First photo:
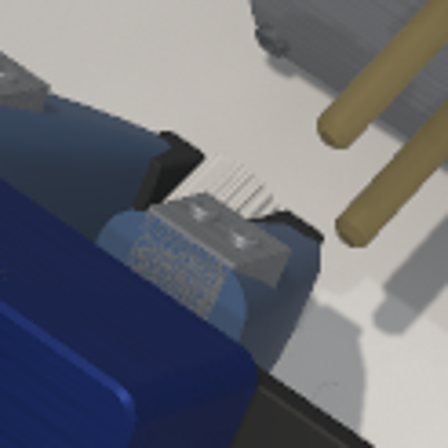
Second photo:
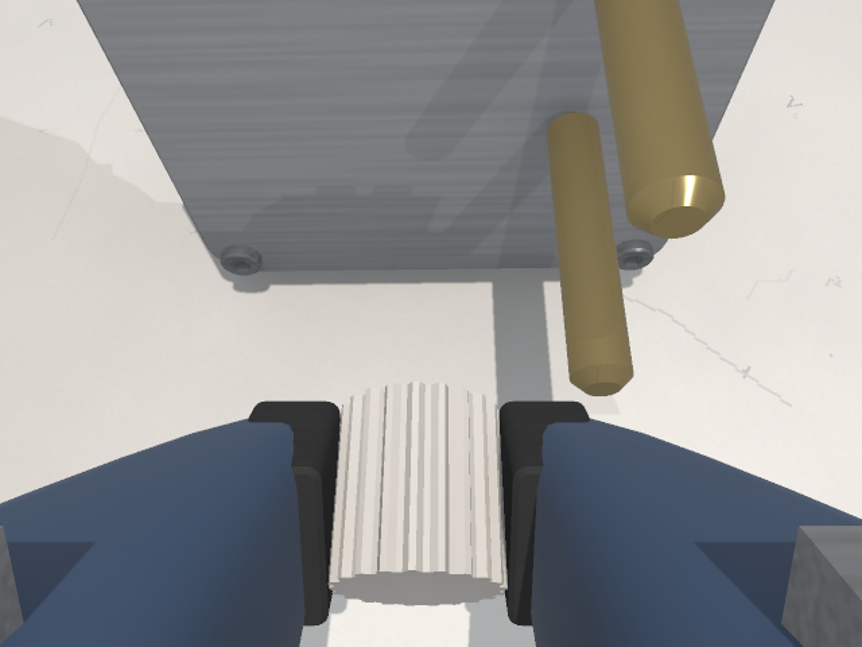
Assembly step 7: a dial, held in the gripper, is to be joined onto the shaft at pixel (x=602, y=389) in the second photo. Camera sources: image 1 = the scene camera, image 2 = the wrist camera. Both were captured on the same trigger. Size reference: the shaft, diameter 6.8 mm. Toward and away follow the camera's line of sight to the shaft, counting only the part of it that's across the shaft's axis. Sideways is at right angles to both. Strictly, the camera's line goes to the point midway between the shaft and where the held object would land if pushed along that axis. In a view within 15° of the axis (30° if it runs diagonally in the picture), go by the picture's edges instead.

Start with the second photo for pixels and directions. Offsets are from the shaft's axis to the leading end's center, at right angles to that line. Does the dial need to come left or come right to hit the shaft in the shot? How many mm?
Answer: Right, 19.4 mm
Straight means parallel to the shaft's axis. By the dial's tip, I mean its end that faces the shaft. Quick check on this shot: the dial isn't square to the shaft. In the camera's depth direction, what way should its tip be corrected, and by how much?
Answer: Toward the camera, 2°
